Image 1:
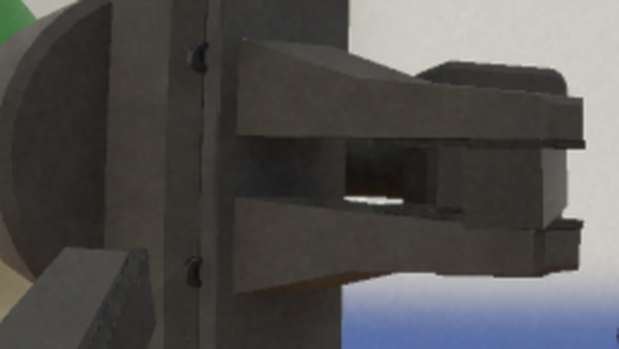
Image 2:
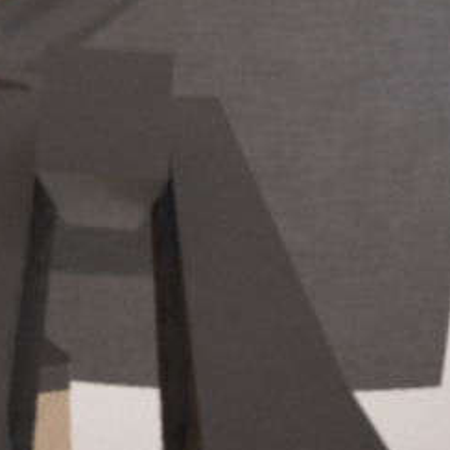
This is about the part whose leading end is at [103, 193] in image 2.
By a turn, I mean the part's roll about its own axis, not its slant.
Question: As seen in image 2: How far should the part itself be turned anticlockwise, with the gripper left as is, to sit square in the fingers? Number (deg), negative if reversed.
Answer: 2

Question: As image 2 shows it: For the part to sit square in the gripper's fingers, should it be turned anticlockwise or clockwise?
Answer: Anticlockwise

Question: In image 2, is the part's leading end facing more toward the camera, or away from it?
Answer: Away
